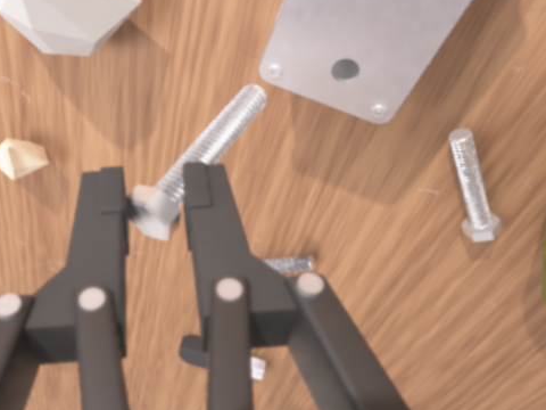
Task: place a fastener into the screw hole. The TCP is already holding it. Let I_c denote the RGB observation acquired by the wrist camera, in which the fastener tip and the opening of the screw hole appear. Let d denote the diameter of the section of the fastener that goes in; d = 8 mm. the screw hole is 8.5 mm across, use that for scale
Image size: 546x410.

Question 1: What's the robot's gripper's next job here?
Swing the fastener's rear end 17.6 degrees to the right and 9.4 degrees nearer to the camera, pivoting on its tip. Move the fastener 24 mm to the right and 2 mm further from the camera. Then slide it straight in.
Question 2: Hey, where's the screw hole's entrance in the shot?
(345, 71)
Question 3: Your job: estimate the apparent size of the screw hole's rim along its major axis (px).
28
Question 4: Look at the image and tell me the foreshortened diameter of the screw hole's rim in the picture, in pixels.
24
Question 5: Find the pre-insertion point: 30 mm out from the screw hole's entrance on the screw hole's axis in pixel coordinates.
(336, 127)
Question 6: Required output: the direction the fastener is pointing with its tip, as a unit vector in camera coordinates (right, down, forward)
[0.56, -0.67, 0.48]
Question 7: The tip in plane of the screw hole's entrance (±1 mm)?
No
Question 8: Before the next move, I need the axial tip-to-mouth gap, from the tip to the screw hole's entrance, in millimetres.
26
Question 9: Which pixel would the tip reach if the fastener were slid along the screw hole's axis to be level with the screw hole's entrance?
(271, 50)
